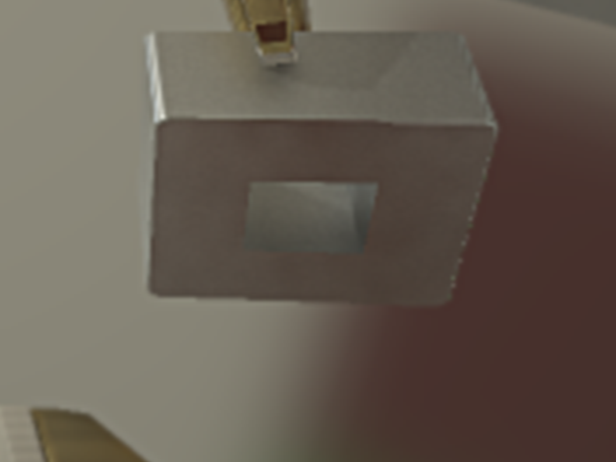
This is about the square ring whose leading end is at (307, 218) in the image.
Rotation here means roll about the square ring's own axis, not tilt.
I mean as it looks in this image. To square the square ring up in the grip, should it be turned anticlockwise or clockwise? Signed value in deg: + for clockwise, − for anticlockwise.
-12
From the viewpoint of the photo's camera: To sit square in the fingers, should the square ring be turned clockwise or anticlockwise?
anticlockwise
